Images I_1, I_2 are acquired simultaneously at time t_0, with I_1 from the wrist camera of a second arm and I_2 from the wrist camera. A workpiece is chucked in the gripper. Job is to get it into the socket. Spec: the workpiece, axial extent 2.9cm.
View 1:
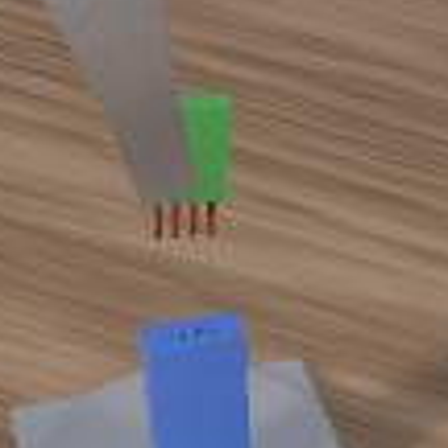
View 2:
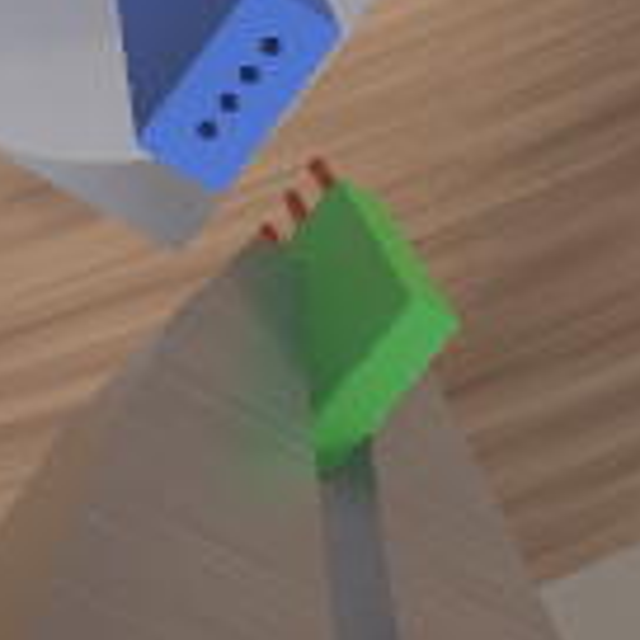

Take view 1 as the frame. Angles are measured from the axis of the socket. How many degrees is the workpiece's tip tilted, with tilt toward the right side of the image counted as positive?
-5°
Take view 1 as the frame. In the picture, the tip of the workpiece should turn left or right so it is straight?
right
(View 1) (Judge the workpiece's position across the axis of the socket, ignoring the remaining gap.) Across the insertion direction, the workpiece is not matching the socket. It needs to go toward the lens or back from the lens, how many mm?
Back from the lens, 1 mm.
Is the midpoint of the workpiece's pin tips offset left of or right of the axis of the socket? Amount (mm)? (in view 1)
0 mm
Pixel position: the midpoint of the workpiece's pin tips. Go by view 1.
x=184, y=236
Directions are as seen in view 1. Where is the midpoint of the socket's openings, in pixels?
x=192, y=332
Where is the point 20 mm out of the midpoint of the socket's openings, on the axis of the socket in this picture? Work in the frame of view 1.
x=186, y=251
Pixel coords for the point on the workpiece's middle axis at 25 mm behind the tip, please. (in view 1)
x=187, y=122
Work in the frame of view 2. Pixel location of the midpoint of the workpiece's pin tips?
x=279, y=213
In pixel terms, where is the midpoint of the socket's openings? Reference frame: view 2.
x=238, y=88
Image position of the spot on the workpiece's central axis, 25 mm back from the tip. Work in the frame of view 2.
x=353, y=361
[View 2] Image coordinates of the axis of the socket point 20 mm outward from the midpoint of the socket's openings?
x=265, y=182
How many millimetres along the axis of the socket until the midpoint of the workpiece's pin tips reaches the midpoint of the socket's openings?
24 mm
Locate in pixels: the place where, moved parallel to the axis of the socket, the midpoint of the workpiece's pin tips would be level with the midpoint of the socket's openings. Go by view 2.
x=244, y=96
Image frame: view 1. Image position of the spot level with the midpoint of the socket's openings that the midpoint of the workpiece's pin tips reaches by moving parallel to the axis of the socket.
x=191, y=335
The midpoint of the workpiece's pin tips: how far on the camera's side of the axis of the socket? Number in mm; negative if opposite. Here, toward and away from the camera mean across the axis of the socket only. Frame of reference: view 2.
-1
